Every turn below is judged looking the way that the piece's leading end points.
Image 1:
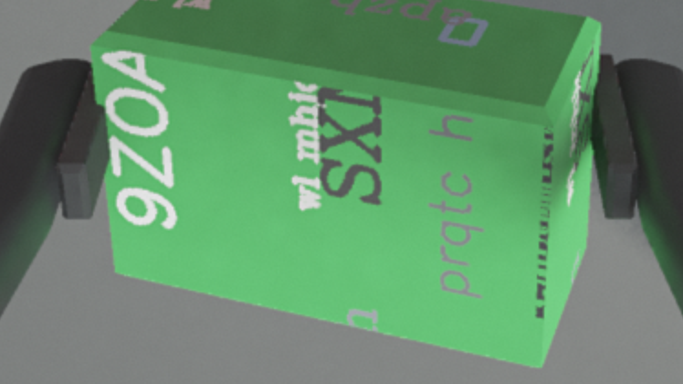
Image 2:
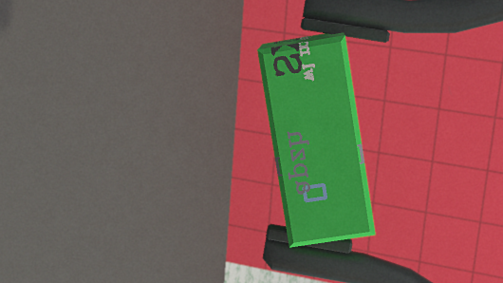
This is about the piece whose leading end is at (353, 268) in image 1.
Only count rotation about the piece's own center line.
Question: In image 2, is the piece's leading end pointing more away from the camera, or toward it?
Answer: Toward
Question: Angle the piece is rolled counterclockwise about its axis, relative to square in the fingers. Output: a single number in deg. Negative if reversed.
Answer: -18
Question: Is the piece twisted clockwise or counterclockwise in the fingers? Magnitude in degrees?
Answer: 18° clockwise
